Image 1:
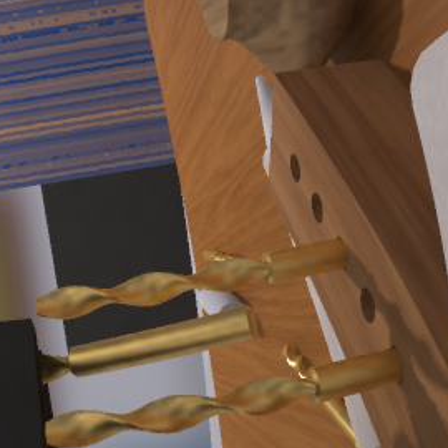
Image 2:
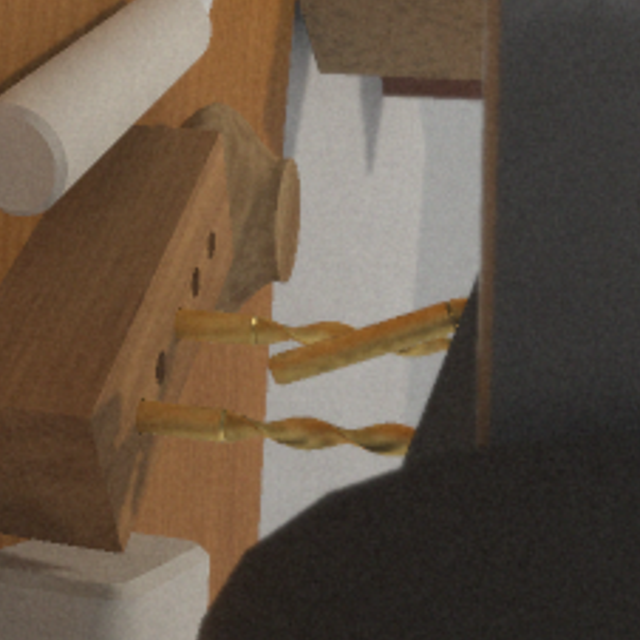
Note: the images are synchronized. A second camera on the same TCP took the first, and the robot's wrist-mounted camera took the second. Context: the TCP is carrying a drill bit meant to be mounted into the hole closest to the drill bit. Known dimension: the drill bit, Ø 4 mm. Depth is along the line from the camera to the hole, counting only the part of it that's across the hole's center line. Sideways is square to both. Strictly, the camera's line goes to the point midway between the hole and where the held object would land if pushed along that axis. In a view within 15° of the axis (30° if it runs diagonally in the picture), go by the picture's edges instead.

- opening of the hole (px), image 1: (367, 305)
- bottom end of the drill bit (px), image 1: (253, 321)
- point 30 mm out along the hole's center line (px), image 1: (117, 354)
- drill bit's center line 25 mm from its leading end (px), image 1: (59, 365)
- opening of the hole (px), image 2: (161, 368)
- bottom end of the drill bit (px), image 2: (274, 371)
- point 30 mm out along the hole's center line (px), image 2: (404, 388)
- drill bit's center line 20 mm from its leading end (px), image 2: (429, 323)
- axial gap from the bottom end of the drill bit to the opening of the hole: 14 mm
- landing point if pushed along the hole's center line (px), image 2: (163, 360)
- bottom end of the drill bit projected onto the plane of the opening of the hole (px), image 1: (363, 297)
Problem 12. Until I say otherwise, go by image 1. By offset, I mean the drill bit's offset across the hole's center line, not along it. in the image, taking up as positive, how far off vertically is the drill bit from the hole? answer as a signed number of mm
+1 mm
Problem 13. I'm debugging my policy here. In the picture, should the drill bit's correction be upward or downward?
Downward
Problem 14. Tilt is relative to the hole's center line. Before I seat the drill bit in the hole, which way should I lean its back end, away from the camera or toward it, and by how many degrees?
Toward the camera, by 21 degrees.
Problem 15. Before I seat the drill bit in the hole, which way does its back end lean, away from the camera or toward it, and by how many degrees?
Away from the camera, by 21 degrees.
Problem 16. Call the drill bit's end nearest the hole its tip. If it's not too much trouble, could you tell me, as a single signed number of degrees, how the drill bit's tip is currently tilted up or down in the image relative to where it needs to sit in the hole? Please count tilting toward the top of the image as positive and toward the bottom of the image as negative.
+3°
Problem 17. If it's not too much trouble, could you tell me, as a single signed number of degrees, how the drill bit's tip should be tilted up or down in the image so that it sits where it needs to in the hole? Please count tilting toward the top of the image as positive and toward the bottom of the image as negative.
-3°
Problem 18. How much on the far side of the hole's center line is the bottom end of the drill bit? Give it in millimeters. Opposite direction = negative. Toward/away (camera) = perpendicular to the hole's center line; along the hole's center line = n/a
+1
